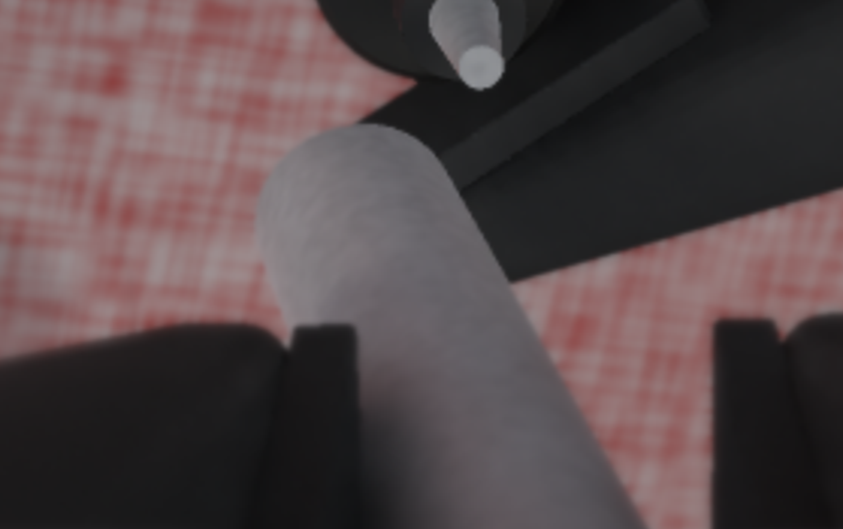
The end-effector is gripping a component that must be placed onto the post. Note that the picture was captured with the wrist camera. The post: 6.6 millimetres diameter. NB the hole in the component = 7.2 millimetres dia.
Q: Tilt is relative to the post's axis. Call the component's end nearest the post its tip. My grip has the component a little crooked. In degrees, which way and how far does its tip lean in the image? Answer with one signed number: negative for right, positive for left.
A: 6°
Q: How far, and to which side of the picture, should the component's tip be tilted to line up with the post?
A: 6° to the right
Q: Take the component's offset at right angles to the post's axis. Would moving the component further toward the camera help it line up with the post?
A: Yes
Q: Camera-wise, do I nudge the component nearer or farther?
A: nearer
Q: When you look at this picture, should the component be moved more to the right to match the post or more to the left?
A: right
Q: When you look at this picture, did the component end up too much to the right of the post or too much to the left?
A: left
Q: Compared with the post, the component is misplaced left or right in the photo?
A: Left
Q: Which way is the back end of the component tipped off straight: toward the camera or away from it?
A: The back end is tipped away from the camera.
